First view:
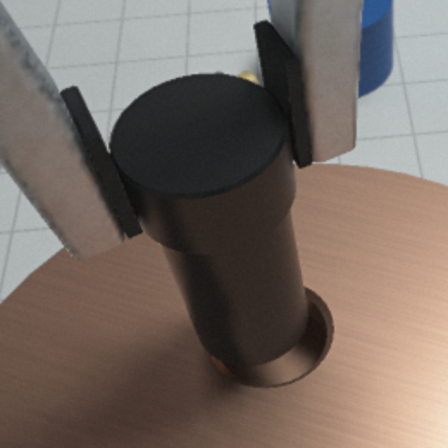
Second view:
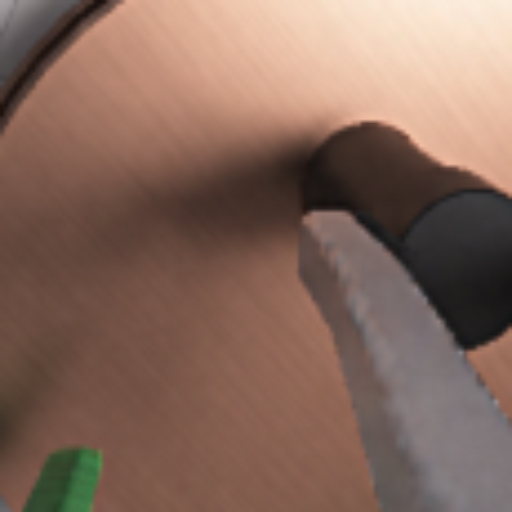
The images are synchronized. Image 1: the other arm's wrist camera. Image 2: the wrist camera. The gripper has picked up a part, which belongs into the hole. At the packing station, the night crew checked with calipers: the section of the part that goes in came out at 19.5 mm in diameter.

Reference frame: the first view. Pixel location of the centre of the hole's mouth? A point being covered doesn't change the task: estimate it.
(270, 331)

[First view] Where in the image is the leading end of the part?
(253, 323)

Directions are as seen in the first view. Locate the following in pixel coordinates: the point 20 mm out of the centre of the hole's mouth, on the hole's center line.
(253, 264)

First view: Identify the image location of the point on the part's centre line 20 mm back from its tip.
(233, 254)

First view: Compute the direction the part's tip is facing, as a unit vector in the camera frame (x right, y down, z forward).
[0.02, 0.56, 0.83]

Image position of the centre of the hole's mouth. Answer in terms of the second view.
(364, 189)

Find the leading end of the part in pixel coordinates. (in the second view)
(356, 179)

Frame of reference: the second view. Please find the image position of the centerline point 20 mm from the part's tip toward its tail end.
(400, 215)

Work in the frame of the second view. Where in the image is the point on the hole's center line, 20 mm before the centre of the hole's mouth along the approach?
(408, 225)

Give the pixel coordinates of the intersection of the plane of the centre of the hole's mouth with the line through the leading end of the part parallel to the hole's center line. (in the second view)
(353, 176)

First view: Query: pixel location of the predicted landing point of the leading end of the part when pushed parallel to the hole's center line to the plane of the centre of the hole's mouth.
(255, 328)

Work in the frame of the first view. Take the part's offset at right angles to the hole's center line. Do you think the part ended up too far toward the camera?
No

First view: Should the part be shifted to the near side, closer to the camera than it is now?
Yes

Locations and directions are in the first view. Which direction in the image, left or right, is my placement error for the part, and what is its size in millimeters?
Left, 2.5 mm

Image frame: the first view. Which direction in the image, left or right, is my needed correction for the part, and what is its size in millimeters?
Right, 2.5 mm
